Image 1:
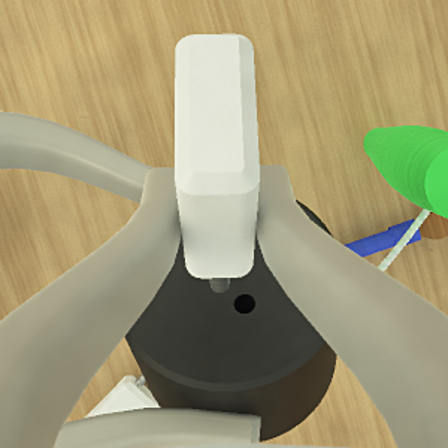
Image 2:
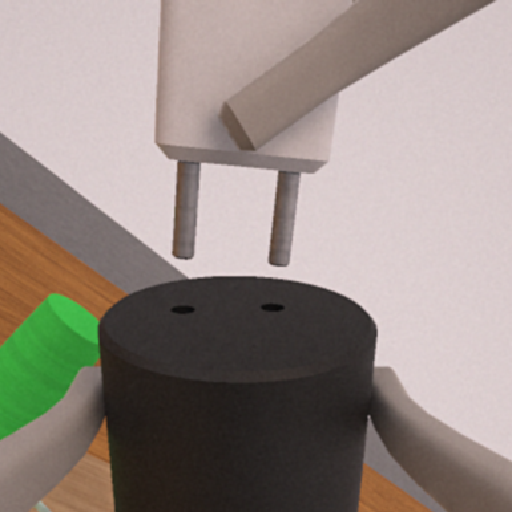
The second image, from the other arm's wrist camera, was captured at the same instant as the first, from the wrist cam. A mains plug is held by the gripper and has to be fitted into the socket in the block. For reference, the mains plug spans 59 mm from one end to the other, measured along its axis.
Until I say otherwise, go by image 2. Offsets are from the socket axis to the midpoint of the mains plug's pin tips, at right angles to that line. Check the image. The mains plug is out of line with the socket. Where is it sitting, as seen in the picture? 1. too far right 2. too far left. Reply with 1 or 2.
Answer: 1

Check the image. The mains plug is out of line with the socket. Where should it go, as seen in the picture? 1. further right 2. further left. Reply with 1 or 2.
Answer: 2

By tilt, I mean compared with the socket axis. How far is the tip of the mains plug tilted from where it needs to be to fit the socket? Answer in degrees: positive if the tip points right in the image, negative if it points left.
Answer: -5°

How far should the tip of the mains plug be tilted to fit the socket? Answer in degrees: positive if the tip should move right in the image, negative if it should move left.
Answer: +5°

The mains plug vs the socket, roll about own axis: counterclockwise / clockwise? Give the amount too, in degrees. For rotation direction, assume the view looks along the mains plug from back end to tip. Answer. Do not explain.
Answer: Counterclockwise, 1°

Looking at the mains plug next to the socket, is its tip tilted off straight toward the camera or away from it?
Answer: Its tip is tilted off toward the camera.

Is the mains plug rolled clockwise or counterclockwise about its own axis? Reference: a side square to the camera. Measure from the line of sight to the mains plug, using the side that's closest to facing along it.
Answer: Counterclockwise

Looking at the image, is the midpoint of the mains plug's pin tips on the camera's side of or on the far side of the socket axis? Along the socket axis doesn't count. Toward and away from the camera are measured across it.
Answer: Camera's side

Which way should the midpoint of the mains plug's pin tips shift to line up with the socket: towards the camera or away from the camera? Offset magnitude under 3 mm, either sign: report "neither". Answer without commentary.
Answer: Away
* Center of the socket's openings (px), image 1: [244, 268]
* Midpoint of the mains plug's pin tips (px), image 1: [219, 246]
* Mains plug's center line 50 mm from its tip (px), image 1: [216, 130]
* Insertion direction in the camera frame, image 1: [0.08, 0.53, 0.84]
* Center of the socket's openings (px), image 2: [228, 308]
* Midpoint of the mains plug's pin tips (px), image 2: [231, 261]
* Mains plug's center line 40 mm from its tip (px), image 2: [252, 34]
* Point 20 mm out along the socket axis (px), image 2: [227, 213]
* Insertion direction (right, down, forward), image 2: [-0.02, 0.89, 0.46]
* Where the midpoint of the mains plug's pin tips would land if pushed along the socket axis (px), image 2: [231, 317]
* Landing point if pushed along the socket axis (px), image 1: [223, 270]

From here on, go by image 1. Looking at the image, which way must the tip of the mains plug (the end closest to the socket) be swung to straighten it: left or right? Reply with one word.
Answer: right

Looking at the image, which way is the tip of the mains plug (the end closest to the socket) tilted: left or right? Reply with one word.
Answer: left
